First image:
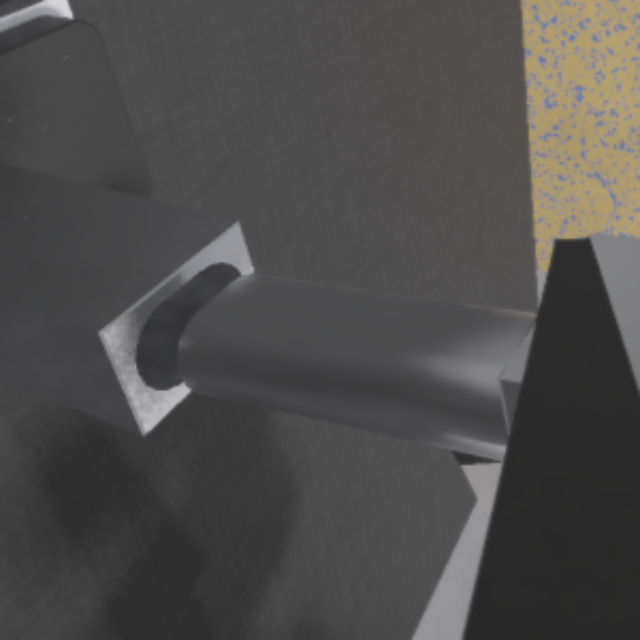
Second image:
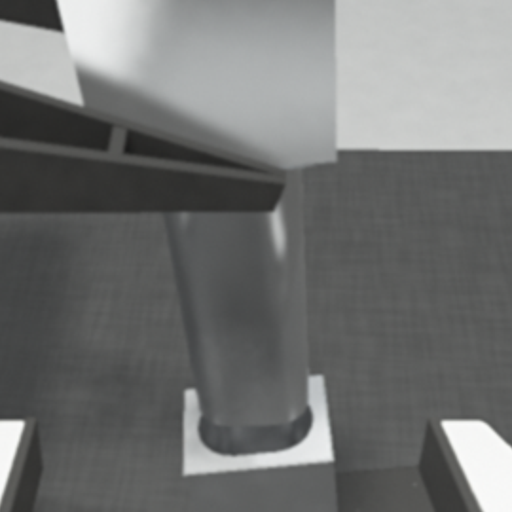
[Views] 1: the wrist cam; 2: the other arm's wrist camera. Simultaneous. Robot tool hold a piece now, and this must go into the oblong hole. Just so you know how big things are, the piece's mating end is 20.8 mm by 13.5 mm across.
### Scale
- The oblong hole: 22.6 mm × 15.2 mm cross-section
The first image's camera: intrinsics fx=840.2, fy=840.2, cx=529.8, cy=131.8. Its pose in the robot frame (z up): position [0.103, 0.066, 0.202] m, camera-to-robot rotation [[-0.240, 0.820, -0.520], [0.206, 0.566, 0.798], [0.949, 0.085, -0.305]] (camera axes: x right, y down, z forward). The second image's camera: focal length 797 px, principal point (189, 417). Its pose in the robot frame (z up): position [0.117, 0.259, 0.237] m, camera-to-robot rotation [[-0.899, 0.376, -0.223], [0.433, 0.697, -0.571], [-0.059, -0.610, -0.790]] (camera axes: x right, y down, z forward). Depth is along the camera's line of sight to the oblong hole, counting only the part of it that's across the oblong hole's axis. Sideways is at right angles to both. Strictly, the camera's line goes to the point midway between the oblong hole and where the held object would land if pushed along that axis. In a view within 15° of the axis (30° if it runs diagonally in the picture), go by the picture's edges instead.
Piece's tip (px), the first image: (229, 331)
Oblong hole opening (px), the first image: (194, 324)
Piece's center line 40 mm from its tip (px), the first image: (457, 372)
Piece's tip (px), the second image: (253, 399)
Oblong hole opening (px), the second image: (254, 422)
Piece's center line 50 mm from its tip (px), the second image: (226, 153)
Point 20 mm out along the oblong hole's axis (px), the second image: (241, 353)
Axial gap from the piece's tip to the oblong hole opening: 6.8 mm
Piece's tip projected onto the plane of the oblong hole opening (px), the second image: (257, 420)
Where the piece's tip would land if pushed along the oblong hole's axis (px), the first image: (196, 320)

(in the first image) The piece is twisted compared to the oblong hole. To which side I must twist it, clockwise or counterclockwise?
Counterclockwise

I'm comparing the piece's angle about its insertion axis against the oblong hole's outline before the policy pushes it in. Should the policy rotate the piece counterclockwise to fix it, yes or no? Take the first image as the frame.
Yes.

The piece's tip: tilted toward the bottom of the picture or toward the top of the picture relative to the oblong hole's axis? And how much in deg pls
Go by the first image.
Down, 5°

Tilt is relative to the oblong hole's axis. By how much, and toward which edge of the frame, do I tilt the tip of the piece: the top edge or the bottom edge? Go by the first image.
5° toward the top edge

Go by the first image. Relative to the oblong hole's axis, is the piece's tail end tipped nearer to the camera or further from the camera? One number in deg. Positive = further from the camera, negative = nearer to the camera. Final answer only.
-3

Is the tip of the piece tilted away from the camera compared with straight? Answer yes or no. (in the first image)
yes

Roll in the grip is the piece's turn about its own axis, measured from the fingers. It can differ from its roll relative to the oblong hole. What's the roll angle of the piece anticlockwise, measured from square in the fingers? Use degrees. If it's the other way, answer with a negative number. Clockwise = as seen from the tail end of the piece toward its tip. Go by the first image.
0

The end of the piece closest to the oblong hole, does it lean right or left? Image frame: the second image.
It leans left.

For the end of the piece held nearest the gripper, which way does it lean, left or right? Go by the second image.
right
